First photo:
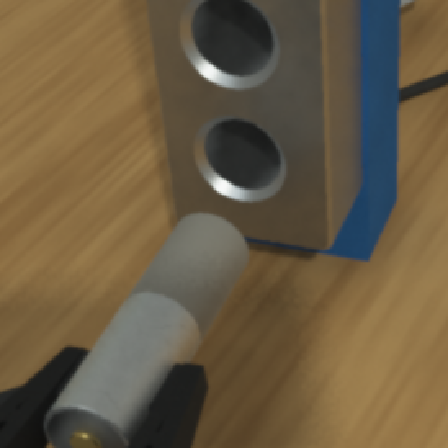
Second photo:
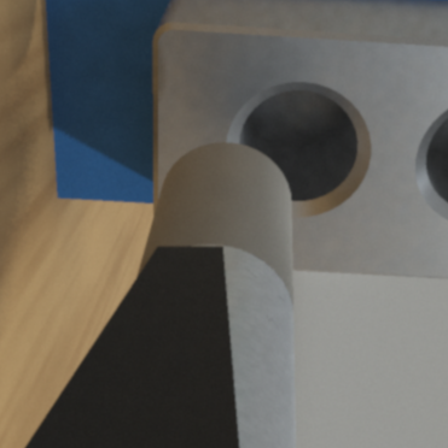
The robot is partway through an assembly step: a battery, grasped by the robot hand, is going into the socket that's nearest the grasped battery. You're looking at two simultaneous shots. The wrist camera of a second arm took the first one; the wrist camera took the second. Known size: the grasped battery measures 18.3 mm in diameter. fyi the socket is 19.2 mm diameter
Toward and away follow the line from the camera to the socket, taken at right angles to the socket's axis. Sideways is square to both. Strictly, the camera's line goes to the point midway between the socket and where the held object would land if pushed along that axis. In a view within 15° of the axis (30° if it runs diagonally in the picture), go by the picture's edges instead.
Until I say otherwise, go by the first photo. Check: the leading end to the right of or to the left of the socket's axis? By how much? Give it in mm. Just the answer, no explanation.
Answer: Right, 5.3 mm

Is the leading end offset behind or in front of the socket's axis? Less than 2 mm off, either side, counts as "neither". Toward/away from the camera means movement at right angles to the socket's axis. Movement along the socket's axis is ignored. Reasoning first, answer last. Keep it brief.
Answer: The first photo: leading end at (211, 245), socket at (239, 159)
The second photo: leading end at (226, 202), socket at (298, 152)
Let g be the gap along the axis, d the offset away from the first photo's camera, and s the offset to the right in the first photo
s ≈ 5.3 mm
In the first photo it looks 19.7 mm out along the axis: 0.63 g + 0.78 d - 0.01 s = 19.7
In the second photo it looks 6.6 mm out along the axis: 0.38 g - 0.56 d + 0.74 s = 6.6
Solving: g = 20.3 mm, d = 9.0 mm
Answer: Behind
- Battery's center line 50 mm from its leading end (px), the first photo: (120, 389)
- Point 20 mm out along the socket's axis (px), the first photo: (208, 207)
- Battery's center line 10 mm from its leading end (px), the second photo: (222, 234)
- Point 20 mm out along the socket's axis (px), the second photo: (300, 206)
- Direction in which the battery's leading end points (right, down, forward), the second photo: [0.00, -0.48, 0.88]
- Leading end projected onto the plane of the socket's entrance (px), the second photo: (233, 148)
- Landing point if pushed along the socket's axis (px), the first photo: (242, 196)

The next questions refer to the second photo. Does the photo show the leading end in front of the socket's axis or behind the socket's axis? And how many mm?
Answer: In front, 0.2 mm

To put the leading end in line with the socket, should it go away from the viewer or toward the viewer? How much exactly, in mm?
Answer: Away, 0.2 mm
